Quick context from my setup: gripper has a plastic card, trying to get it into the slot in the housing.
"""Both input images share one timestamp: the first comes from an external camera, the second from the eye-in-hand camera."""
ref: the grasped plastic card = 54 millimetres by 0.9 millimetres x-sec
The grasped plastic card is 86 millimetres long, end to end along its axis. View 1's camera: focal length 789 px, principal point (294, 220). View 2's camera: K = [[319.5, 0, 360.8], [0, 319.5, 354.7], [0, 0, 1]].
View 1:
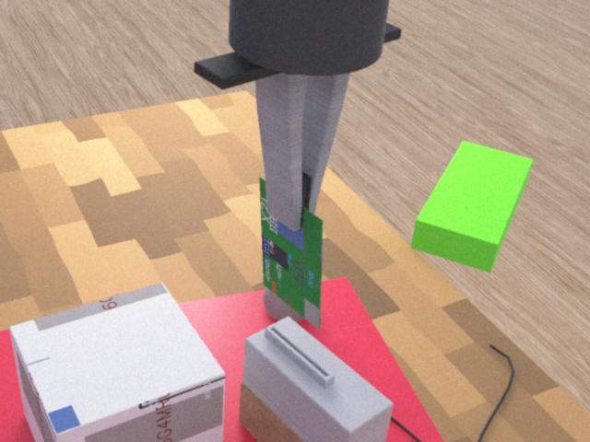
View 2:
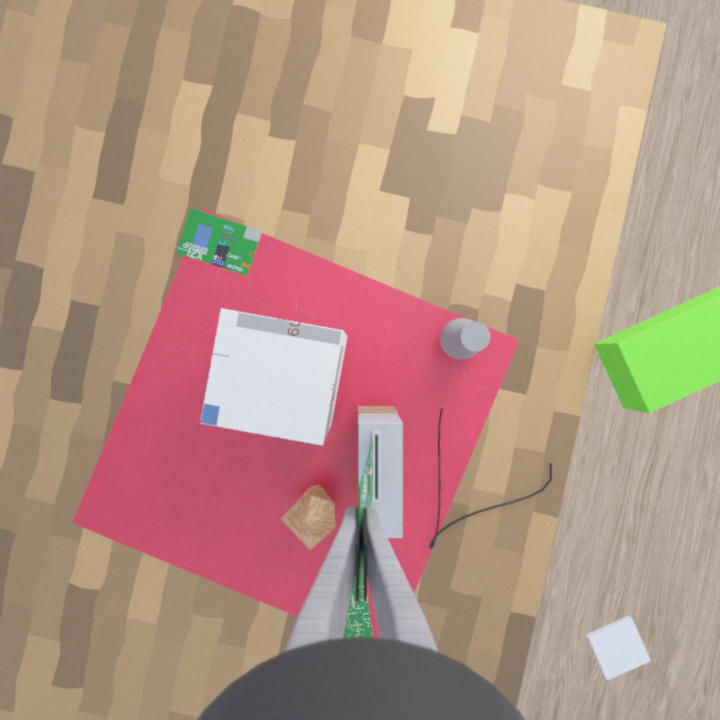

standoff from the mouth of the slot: 36 mm
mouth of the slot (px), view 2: (376, 467)
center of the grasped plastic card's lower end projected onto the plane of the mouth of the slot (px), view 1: (287, 348)
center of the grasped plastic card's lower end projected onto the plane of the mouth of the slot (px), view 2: (370, 459)
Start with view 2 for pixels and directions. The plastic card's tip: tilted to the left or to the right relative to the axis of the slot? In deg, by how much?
6° right
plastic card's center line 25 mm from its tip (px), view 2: (369, 490)
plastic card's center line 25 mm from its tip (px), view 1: (290, 277)
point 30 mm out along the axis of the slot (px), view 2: (378, 481)
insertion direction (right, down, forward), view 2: [0.00, 0.00, 1.00]
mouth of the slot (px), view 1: (299, 350)
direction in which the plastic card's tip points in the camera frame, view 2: [0.11, 0.00, 0.99]
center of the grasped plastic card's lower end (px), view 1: (291, 306)
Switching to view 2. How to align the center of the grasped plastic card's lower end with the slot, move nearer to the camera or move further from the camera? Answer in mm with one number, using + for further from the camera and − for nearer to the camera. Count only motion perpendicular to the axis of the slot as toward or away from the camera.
7
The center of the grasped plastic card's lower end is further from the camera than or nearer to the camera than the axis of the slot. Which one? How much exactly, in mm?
7 mm nearer
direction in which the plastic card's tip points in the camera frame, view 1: [0.00, 0.78, 0.62]
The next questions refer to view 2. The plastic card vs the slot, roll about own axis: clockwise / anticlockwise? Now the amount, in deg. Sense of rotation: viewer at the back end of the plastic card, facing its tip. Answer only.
0°
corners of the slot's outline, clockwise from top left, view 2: (375, 435), (377, 435), (377, 499), (375, 499)
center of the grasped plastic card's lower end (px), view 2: (372, 475)
